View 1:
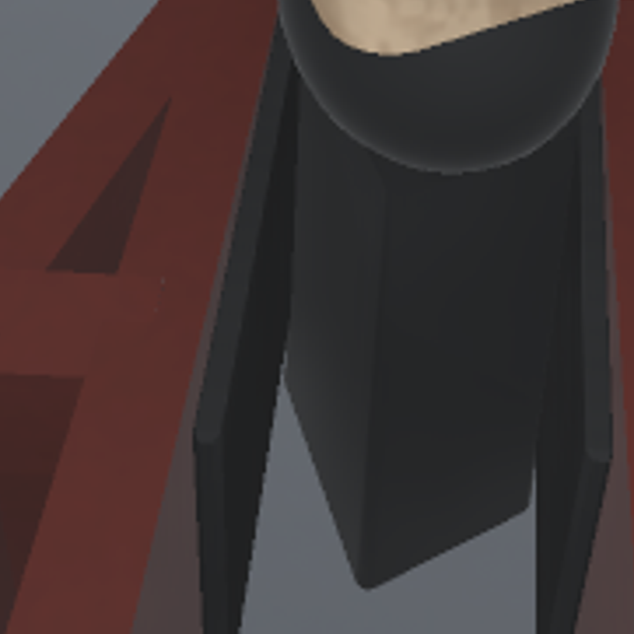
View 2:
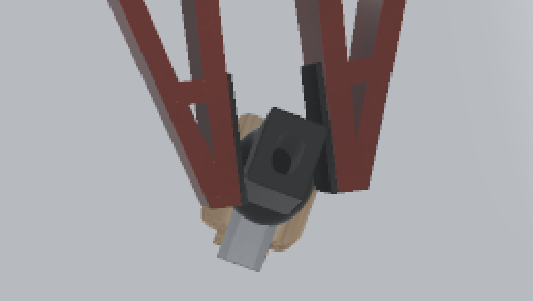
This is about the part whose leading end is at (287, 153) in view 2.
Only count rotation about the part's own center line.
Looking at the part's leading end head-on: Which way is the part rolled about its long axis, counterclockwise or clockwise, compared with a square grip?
clockwise
